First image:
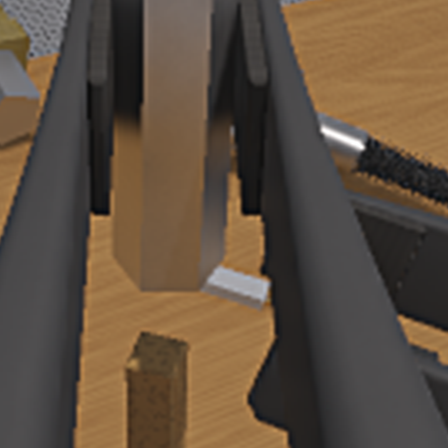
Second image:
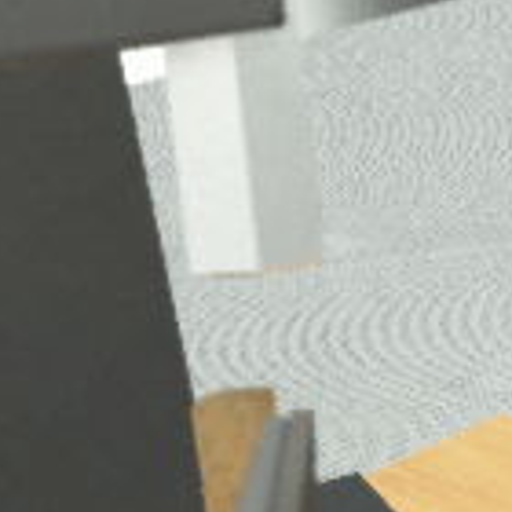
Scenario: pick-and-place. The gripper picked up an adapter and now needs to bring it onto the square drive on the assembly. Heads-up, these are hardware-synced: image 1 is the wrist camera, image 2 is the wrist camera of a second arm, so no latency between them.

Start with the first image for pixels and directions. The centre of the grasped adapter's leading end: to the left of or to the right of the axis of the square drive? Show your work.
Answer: Leading end at (168, 259), square drive at (157, 352)
Gap along the axis ≈ 12.0 mm
Pushed straight on, it lands at (168, 328)
Its miss has a component of 10.6 px right
Scale that way ≈ 7.95 px/mm
Offset = 10.6 / 7.95 = 1.3 mm
Answer: right
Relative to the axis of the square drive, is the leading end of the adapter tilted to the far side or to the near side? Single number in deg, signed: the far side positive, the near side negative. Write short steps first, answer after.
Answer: Leading end at (168, 259)
30 mm back along its center line: (174, 54)
If it were straight, that would be at (170, 56)
The difference has a component of 2.8 px to the far side
At about 5.1 px/mm, that's 2.8 / 5.1 = 0.5 mm
Its back end leans asin(0.5 / 30) = 1° that way, so its leading end points to the near side
Answer: -1
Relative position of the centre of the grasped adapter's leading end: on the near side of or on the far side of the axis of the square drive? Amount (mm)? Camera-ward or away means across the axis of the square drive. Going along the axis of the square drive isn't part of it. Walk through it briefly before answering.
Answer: The first image: leading end at (168, 259), square drive at (157, 352)
The second image: leading end at (257, 264), square drive at (232, 394)
Let g be the gap along the axis, d the offset away from the first image's camera, and s the offset to the right in the first image
s ≈ 1.3 mm
In the first image it looks 10.9 mm out along the axis: 0.67 g + 0.74 d = 10.9
In the second image it looks 11.4 mm out along the axis: 0.98 g - 0.01 d - 0.21 s = 11.4
Solving: g = 12.0 mm, d = 3.9 mm
Answer: far side, 3.9 mm
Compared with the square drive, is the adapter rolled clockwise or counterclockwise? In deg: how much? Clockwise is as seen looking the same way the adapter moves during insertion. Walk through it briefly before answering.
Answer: Across its leading end, its midline runs from (116, 258) to (221, 259)
Matched to the square drive, that would run from (119, 247) to (219, 271)
So it's rolled about 18° counterclockwise
Answer: counterclockwise, 18°
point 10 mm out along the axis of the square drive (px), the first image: (157, 294)
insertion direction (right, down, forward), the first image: [0.00, 0.86, 0.51]
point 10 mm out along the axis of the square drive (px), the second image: (217, 289)
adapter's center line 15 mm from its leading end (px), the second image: (237, 96)
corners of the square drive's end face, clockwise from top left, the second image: (189, 405), (210, 388), (274, 384), (255, 401)
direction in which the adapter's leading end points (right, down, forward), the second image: [0.08, 0.96, 0.26]
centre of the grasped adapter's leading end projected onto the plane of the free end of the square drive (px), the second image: (274, 392)
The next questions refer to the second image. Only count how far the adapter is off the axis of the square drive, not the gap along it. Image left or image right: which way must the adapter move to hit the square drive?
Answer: Image left
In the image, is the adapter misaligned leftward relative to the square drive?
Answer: No
